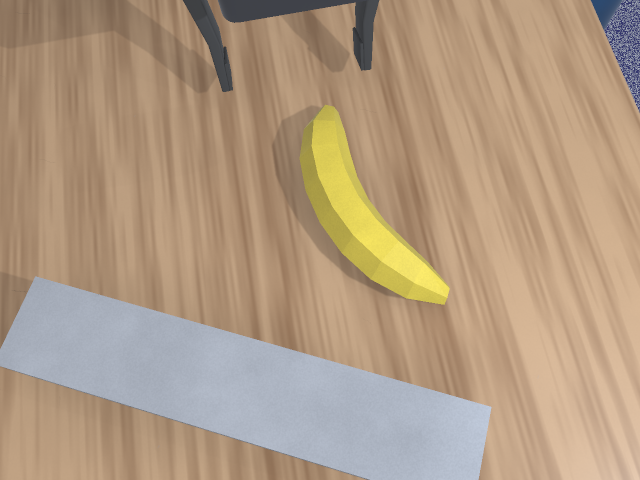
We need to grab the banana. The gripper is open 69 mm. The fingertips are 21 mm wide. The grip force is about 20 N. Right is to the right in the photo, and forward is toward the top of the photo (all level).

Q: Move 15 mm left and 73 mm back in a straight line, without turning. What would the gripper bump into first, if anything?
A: The banana
